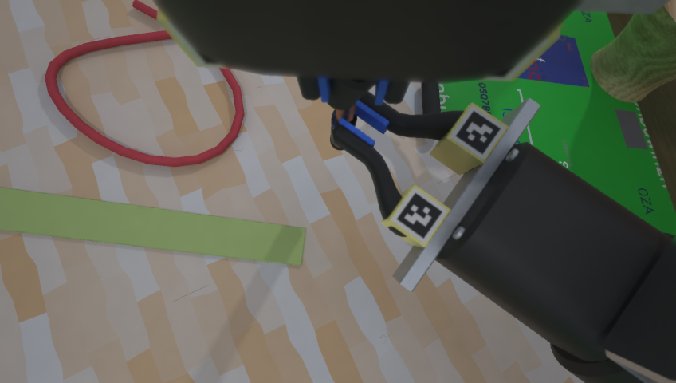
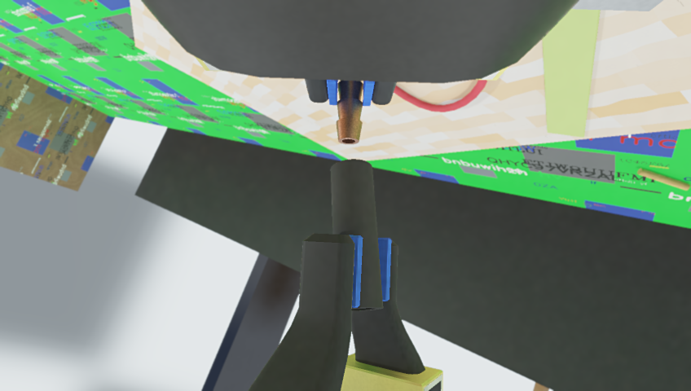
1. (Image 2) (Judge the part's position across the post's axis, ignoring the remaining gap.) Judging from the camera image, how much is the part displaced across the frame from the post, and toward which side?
1.1 mm toward the right

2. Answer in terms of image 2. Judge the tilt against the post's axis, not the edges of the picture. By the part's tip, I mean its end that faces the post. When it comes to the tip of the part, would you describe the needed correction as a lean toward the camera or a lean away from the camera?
Toward

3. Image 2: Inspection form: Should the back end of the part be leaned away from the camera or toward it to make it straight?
The back end should be leaned 9° away from the camera.

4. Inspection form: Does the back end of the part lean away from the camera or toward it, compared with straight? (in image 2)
The back end leans 9° toward the camera.

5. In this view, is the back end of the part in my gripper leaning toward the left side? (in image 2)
No

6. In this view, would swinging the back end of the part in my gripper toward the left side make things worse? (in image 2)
No

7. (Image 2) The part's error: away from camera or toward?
Away from the camera.
